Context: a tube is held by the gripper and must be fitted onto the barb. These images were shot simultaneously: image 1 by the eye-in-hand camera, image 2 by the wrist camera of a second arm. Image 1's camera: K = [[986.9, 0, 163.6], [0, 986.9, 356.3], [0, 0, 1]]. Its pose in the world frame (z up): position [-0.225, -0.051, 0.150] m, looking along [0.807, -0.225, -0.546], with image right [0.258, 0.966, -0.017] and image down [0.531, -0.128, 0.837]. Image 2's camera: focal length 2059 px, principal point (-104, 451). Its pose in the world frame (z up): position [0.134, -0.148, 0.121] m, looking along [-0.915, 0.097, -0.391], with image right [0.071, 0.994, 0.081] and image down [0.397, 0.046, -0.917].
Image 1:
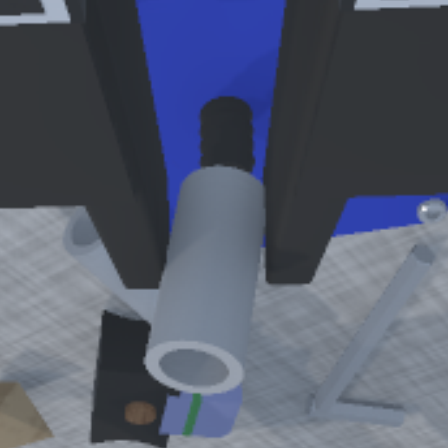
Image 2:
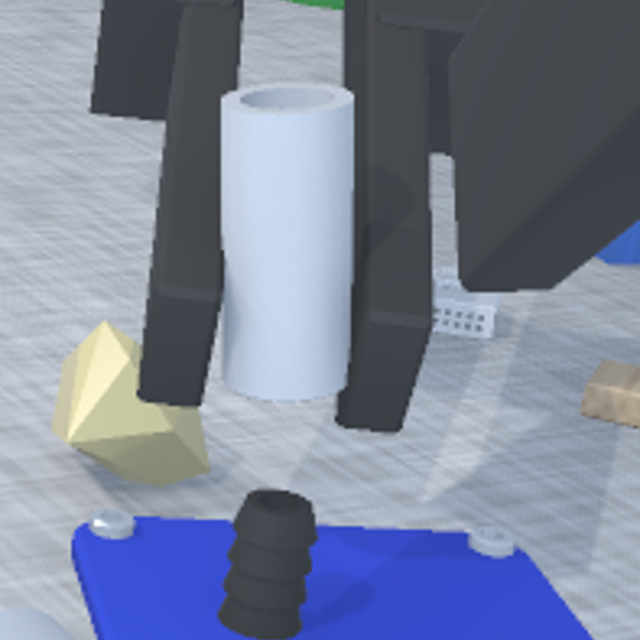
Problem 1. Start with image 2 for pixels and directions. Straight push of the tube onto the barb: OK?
No. Swing the tube's tail end 8 deg right, pivoting on its leading end. Move the tube 2 mm right and 9 mm toward the camera. Then guide it straight on.
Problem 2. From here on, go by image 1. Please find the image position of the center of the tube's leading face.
(224, 196)
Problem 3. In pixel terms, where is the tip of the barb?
(227, 177)
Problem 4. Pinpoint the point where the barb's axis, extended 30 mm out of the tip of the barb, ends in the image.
(230, 306)
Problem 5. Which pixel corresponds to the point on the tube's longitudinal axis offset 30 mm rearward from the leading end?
(199, 339)
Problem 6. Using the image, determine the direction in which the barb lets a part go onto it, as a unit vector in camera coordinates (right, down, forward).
[0.02, -0.84, 0.55]
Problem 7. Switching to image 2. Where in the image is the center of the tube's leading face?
(286, 380)
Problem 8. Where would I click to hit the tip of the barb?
(279, 502)
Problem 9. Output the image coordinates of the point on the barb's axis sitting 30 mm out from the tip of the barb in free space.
(319, 269)
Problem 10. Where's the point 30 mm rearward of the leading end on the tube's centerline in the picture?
(287, 143)
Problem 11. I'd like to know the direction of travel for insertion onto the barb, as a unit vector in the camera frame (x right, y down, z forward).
[-0.08, 0.92, 0.39]
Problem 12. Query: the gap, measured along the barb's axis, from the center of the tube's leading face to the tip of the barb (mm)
13 mm
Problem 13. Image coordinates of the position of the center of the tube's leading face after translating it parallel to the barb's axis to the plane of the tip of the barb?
(270, 473)
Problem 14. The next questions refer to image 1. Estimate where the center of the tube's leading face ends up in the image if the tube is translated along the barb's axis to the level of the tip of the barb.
(223, 143)
